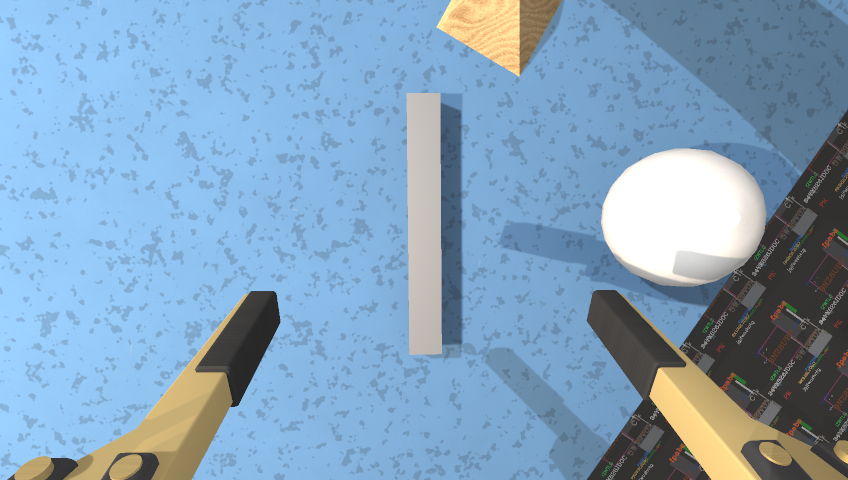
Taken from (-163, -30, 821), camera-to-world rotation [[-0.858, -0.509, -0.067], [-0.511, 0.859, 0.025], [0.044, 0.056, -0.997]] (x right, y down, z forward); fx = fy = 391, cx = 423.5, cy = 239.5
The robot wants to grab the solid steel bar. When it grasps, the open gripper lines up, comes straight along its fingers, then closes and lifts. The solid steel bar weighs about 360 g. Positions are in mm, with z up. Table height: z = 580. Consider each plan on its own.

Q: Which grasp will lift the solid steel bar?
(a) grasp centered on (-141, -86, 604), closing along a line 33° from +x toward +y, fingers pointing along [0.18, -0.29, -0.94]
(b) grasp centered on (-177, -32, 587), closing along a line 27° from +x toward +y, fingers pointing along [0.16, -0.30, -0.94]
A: (b)

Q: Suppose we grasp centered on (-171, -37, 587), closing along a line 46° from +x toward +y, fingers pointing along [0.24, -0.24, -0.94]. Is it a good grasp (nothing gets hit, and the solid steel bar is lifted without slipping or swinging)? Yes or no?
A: Yes

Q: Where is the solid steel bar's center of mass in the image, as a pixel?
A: (423, 225)

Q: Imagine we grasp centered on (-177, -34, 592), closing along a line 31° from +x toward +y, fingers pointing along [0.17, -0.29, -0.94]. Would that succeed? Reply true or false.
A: true

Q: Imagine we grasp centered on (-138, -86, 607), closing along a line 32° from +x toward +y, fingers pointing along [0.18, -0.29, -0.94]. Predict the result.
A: The fingers miss it, and close on air.
